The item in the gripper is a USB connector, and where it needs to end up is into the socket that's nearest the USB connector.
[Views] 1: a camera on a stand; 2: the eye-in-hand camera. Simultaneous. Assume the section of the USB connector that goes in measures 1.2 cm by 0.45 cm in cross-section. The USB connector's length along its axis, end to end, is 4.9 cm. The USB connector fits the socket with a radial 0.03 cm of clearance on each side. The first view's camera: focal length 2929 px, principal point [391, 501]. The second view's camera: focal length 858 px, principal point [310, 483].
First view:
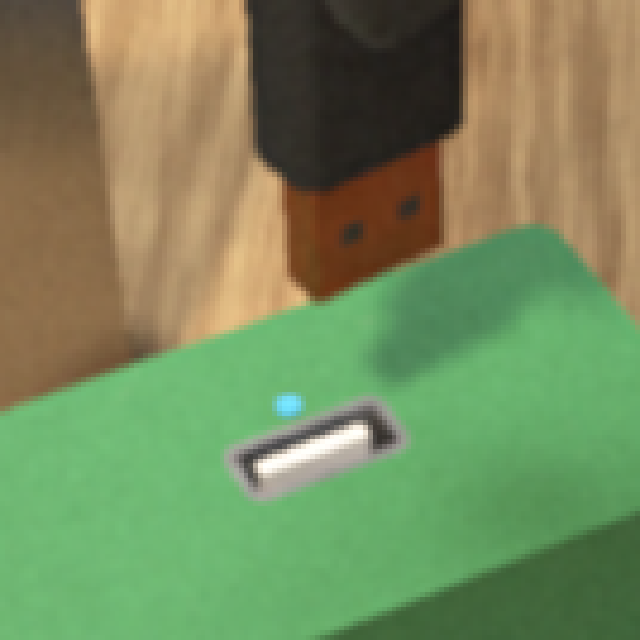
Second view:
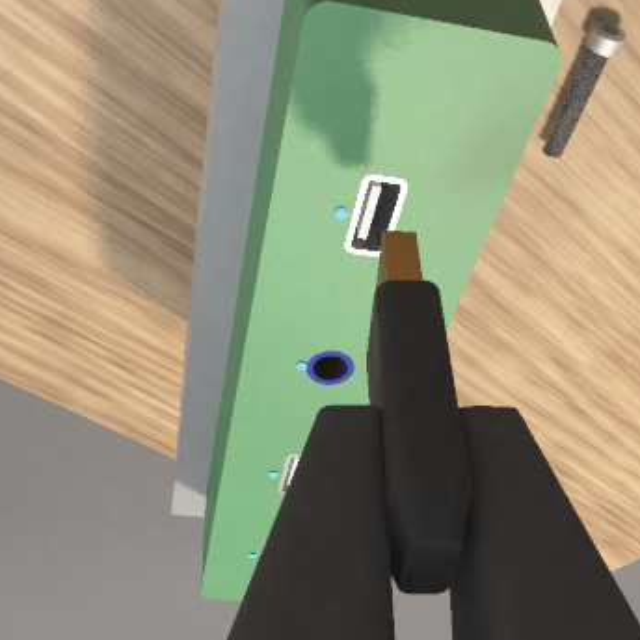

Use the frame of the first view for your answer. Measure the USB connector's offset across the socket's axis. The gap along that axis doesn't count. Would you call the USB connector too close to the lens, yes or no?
No

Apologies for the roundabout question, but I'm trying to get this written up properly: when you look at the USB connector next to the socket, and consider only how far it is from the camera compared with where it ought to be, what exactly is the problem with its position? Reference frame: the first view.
It's too far from the camera

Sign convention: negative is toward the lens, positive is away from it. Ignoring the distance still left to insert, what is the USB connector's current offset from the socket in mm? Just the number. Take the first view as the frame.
2.0

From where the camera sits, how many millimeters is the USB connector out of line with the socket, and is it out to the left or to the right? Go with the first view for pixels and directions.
4.8 mm, to the right

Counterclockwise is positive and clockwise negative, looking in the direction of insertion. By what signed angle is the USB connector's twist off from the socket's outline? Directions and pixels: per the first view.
+9°

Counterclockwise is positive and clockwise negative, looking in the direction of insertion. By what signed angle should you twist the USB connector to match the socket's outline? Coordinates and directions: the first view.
-9°

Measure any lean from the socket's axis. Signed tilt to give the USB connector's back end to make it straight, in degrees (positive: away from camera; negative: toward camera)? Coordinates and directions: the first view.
-2°
